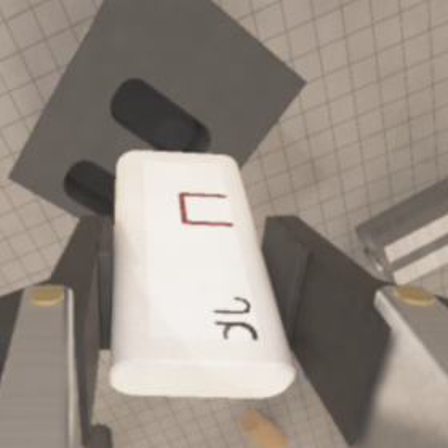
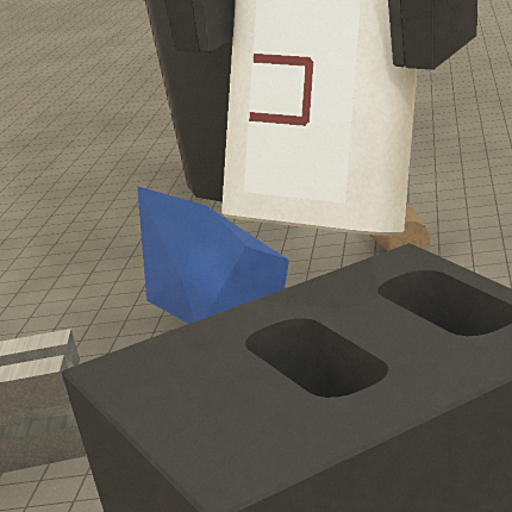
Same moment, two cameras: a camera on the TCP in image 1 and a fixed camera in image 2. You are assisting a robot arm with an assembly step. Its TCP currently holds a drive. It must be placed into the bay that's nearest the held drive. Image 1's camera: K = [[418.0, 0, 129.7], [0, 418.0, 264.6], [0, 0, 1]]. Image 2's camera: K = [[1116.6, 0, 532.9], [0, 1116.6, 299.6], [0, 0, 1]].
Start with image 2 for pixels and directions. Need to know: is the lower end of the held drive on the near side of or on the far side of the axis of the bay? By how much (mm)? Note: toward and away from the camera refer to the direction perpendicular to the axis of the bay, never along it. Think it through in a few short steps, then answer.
Image 2: leading end at (312, 225), bay at (314, 355)
Image 1: leading end at (176, 172), bay at (161, 124)
Let g be the gap along the axis, d the offset away from image 2's camera, and s the offset to the right in image 2
s ≈ 3.9 mm
In image 2 it looks 23.2 mm out along the axis: 0.89 g + 0.45 d = 23.2
In image 1 it looks 12.6 mm out along the axis: 0.21 g + 0.95 d - 0.21 s = 12.6
Solving: g = 21.3 mm, d = 9.4 mm
Final answer: far side, 9.4 mm
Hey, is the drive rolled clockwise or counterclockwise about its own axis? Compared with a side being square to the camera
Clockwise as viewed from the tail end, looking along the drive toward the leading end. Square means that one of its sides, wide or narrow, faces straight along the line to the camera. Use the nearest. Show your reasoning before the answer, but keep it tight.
Across its leading end, its midline runs from (234, 216) to (394, 235)
Square to the camera, that would run from (217, 217) to (403, 233)
So it's rolled about 30° clockwise
Final answer: clockwise
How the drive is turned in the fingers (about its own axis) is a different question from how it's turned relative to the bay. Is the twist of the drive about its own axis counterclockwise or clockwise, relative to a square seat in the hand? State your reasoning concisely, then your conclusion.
Across its leading end, its midline runs from (234, 216) to (394, 235)
Square in the fingers, that would run from (231, 216) to (396, 235)
So it's rolled about 4° clockwise
Final answer: clockwise
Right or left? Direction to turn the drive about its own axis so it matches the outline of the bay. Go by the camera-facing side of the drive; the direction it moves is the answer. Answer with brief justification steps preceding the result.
Across its leading end, its midline runs from (234, 216) to (394, 235)
Matched to the bay, that would run from (270, 217) to (359, 234)
So it's rolled about 31° right
Final answer: left
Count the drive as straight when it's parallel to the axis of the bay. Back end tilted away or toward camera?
away
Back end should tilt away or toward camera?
toward
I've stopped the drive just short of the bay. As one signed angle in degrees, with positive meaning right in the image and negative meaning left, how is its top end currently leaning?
14°
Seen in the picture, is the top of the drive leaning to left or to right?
right
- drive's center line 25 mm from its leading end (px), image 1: (183, 233)
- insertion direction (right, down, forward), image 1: [-0.08, -0.46, 0.89]
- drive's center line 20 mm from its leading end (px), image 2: (320, 114)
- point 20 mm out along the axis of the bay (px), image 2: (294, 254)
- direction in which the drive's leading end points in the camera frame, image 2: [-0.10, 0.99, 0.11]
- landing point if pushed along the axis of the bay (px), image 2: (331, 329)
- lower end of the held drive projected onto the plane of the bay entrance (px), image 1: (165, 155)
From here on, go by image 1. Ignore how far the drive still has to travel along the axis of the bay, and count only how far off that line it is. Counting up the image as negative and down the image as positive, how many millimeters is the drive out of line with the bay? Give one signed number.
+10.0 mm
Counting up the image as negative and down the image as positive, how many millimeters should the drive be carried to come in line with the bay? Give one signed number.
-10.0 mm
